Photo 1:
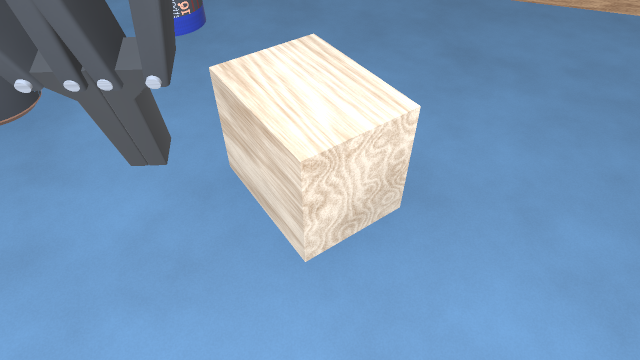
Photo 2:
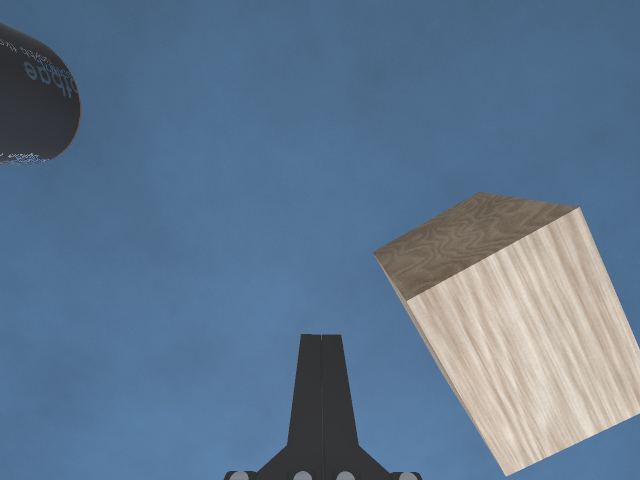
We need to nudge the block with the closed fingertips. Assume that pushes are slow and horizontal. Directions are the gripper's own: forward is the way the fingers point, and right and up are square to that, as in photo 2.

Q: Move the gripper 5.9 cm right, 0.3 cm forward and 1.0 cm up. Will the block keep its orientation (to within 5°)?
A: Yes.

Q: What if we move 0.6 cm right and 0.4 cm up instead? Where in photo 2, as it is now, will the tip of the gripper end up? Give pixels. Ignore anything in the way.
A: (337, 340)

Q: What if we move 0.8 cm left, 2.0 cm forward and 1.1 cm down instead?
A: (301, 333)

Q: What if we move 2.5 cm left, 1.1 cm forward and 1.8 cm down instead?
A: (261, 360)

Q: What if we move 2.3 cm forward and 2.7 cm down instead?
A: (318, 355)

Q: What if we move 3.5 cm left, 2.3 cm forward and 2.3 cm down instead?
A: (246, 347)
